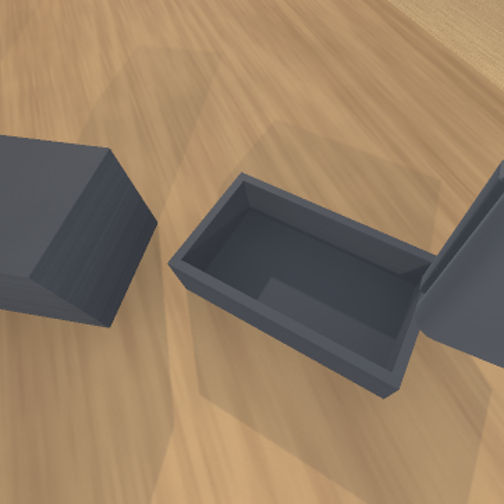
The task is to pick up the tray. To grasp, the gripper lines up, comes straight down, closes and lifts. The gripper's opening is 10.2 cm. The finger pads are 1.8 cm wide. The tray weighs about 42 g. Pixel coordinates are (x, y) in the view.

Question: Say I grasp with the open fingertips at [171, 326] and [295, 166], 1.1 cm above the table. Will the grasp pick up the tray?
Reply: Yes.
